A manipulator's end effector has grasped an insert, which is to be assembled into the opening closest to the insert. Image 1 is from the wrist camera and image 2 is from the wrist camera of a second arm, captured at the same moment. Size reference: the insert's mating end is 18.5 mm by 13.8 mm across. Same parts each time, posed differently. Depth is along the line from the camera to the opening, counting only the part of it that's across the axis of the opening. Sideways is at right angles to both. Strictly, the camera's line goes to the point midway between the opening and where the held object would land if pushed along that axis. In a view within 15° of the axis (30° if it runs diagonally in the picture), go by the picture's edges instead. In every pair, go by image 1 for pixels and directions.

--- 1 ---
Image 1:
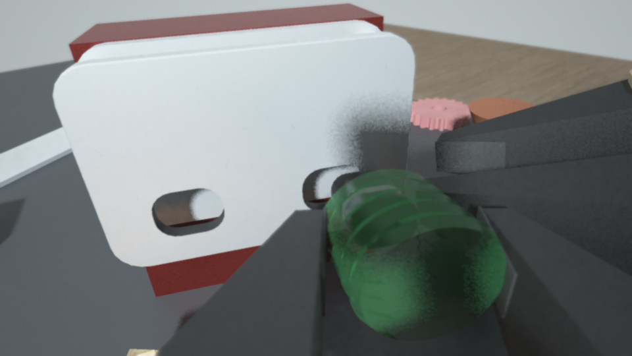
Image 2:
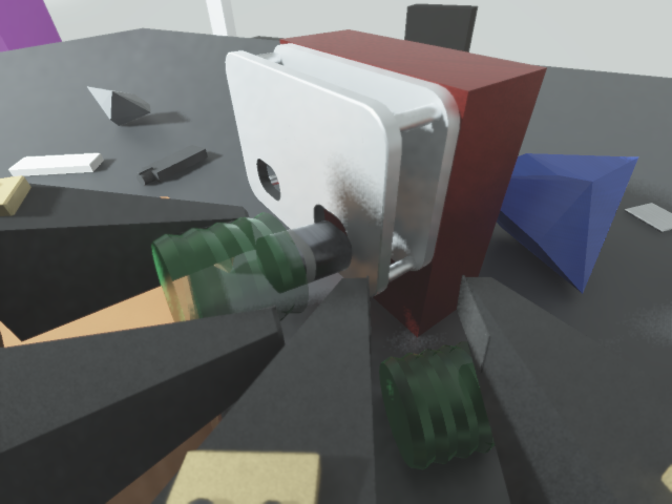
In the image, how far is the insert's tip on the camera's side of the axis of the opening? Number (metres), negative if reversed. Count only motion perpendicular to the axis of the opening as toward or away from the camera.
-0.0037
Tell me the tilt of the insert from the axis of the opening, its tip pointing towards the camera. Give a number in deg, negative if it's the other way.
-8
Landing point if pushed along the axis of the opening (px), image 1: [355, 186]
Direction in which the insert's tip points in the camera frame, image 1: [-0.21, -0.35, 0.91]
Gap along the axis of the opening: 0.0027 m

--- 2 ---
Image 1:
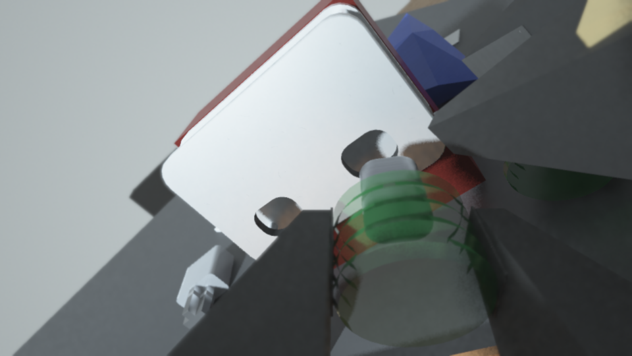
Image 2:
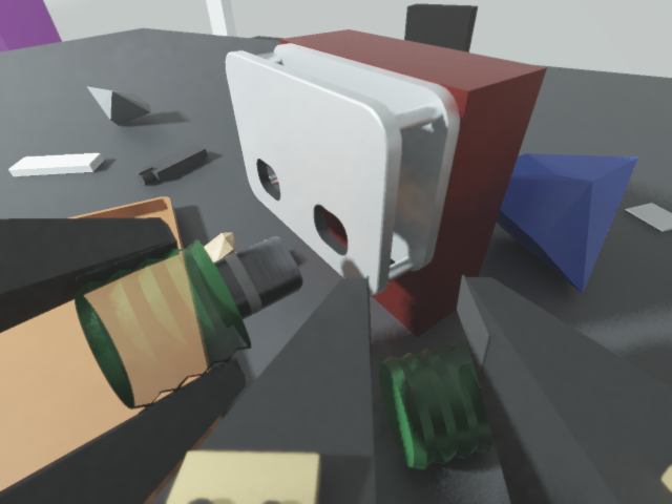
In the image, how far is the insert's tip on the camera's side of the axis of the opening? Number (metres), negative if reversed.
0.0025
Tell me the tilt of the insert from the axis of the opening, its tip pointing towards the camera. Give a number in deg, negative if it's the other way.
1
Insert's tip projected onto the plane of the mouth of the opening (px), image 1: [382, 146]
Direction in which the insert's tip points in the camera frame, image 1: [0.05, -0.53, 0.85]
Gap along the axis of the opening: 0.0206 m

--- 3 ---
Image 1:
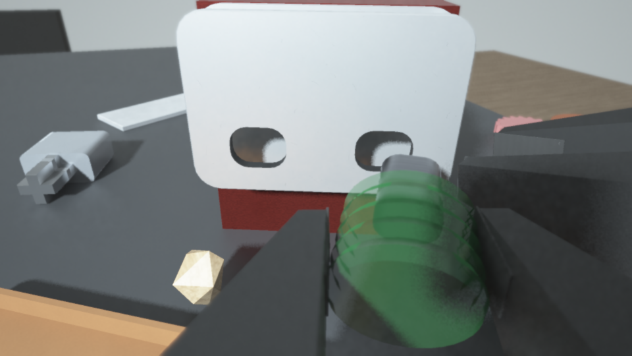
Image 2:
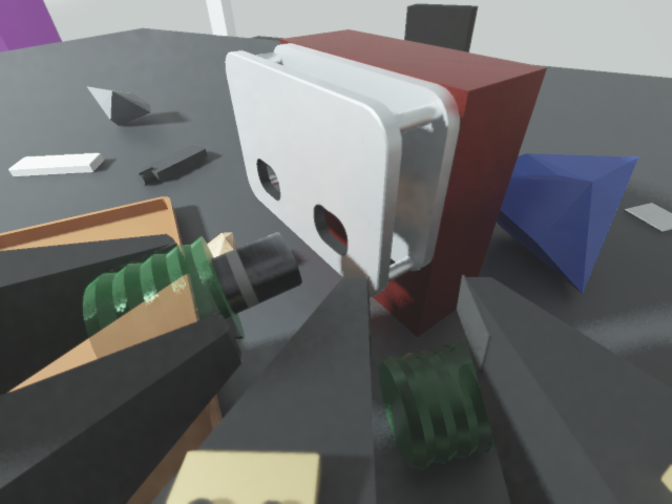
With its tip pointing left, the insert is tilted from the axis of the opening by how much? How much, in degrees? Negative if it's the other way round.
-12
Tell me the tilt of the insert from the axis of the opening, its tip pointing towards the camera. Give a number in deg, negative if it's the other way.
3
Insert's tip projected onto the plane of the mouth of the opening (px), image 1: [401, 148]
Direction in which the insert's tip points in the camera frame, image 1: [0.22, -0.56, 0.80]
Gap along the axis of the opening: 0.0197 m

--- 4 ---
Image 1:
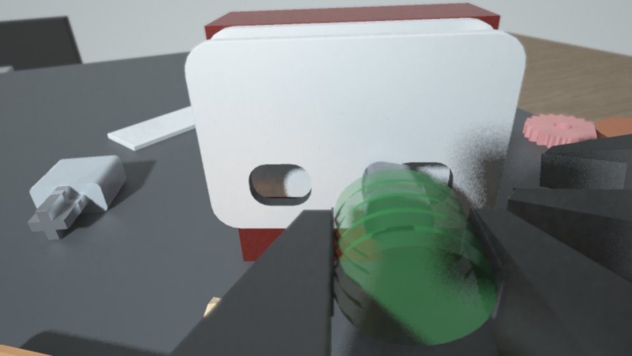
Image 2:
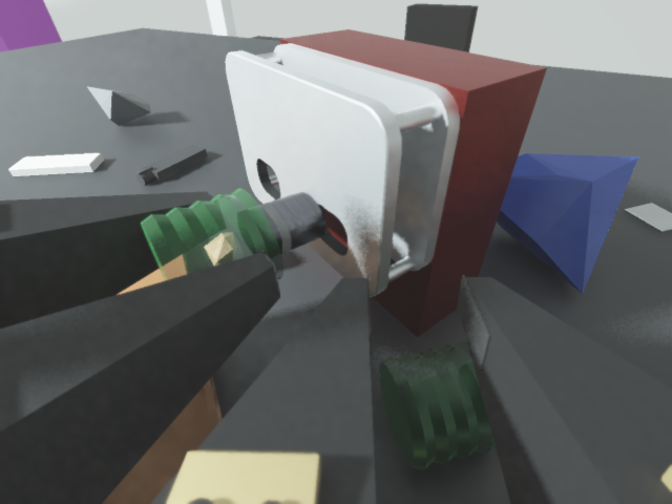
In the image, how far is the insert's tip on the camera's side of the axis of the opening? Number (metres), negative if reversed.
0.0047
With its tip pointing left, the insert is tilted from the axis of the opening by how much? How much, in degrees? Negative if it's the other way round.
0
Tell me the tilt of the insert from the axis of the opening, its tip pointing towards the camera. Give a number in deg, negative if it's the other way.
-2
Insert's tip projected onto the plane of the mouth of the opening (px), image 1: [389, 179]
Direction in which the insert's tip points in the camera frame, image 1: [0.07, -0.46, 0.88]
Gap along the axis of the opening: 0.0009 m
